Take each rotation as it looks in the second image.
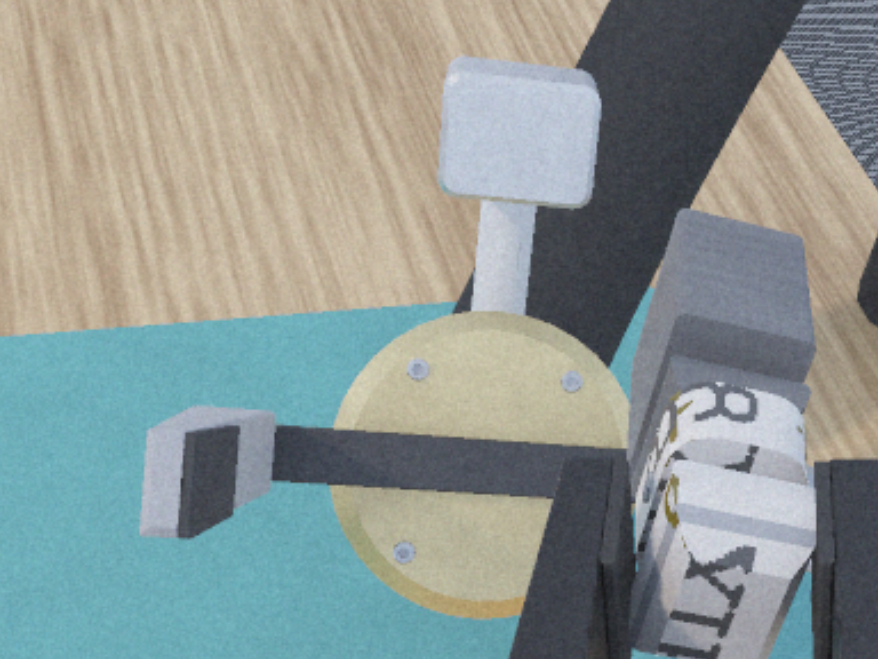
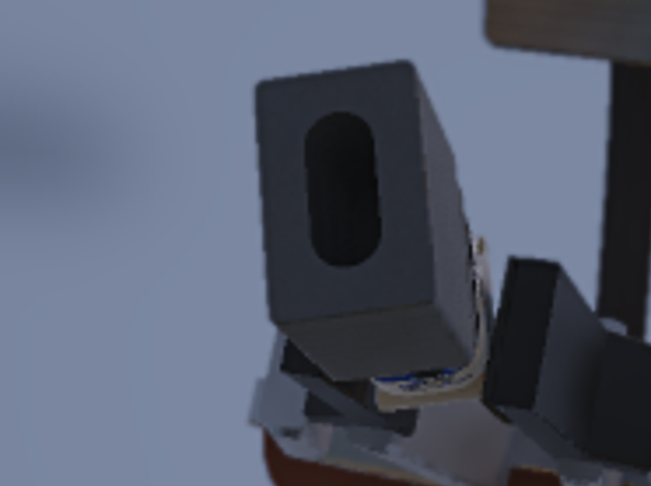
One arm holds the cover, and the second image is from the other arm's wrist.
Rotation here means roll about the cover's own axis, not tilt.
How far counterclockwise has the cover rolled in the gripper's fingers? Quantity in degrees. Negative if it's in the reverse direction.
16.9
